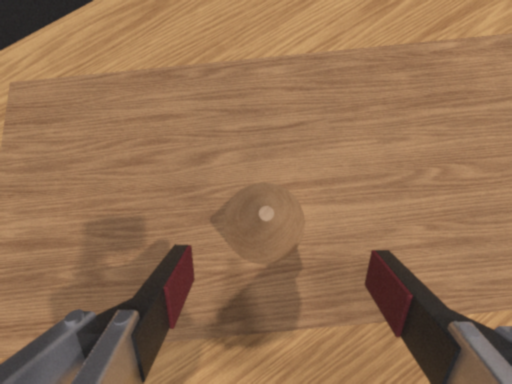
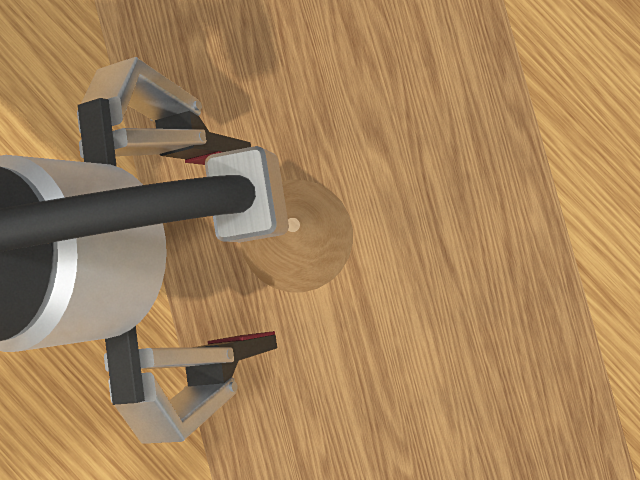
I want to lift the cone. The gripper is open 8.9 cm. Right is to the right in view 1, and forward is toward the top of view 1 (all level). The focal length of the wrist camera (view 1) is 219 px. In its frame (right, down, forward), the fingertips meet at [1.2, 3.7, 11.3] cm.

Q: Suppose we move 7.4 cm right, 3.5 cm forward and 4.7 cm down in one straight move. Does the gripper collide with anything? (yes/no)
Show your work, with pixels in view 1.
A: Path of the gripper's tip: [279, 264] to [372, 208]
Height above the table: 6.4 cm to 1.7 cm
After 3.3 cm, a finger hits the cone at [245, 222].
Answer: yes

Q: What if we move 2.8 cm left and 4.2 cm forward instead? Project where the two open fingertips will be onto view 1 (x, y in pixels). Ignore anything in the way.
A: [147, 183] and [308, 186]

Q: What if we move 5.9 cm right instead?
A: [308, 262] and [486, 267]

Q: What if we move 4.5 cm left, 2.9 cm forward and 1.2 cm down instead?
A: [127, 209] and [276, 212]
